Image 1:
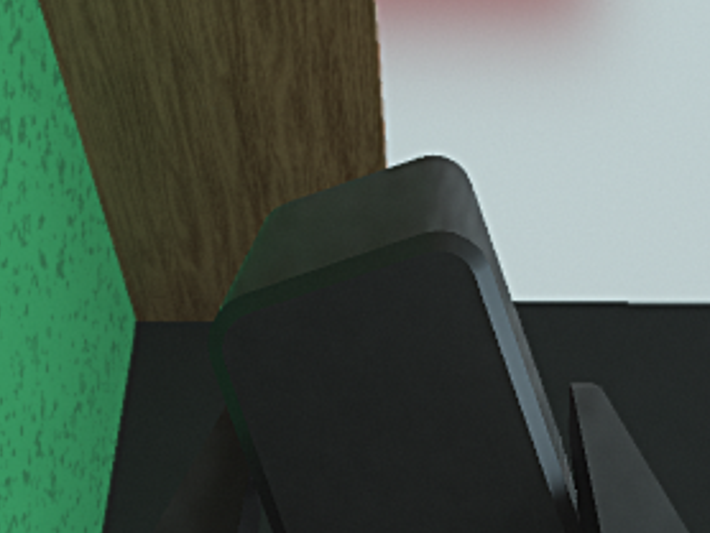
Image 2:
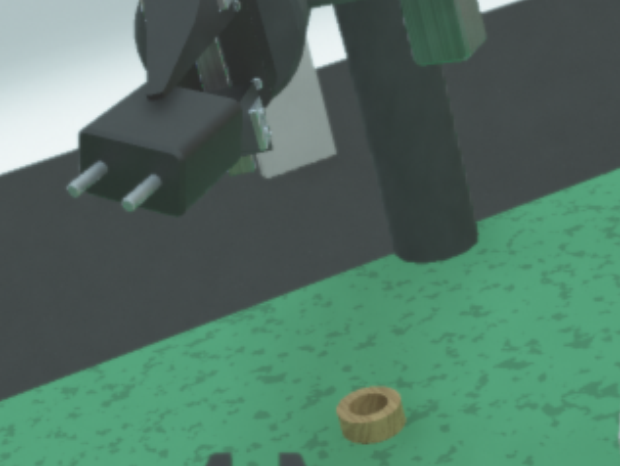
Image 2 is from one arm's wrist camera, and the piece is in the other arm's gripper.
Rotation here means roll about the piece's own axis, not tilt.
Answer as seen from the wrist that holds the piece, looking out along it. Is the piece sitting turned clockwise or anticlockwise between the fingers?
anticlockwise
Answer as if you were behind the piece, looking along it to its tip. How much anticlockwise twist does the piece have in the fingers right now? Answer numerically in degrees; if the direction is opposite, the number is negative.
+19
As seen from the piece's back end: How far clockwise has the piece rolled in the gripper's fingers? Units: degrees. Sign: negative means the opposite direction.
-19
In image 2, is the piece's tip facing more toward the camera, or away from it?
toward
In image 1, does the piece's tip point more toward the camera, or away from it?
away
